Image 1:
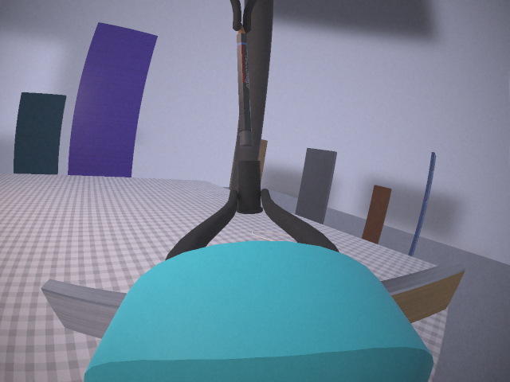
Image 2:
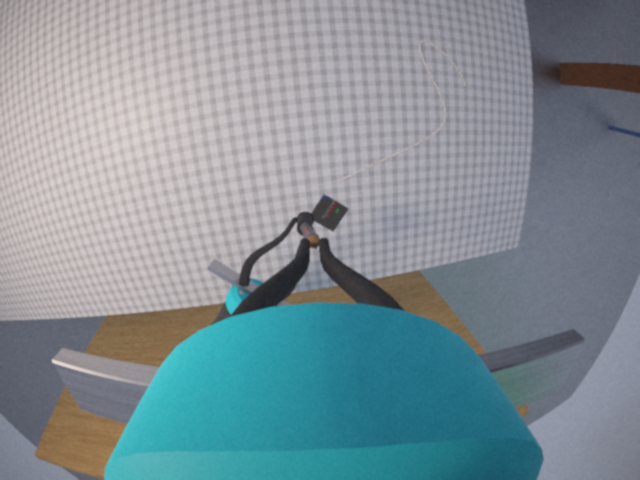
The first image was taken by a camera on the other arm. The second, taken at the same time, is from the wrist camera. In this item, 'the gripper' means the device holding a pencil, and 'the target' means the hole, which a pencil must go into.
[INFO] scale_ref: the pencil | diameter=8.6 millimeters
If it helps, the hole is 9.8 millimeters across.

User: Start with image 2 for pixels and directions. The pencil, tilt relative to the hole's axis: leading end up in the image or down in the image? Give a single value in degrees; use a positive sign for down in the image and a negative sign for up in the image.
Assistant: 10
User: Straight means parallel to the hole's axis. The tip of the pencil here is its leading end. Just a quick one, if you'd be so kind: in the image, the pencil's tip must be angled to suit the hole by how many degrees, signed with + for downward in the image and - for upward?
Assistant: -10°
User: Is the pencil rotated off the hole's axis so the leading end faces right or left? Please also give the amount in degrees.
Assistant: 4° left
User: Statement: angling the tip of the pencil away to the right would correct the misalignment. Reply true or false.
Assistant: true
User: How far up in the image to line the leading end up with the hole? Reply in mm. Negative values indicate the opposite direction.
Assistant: -3.0
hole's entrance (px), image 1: [248, 160]
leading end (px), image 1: [246, 147]
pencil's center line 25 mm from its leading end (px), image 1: [245, 112]
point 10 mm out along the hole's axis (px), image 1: [248, 145]
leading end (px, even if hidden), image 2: [304, 227]
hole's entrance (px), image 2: [304, 228]
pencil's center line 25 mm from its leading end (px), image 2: [306, 230]
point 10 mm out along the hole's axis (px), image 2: [304, 231]
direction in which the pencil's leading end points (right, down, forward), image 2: [-0.11, -0.12, 0.99]
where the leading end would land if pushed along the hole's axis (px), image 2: [305, 224]
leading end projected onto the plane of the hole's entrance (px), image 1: [246, 160]
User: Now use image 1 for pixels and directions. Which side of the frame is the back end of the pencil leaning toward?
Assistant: Left
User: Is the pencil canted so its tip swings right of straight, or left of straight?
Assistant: Right
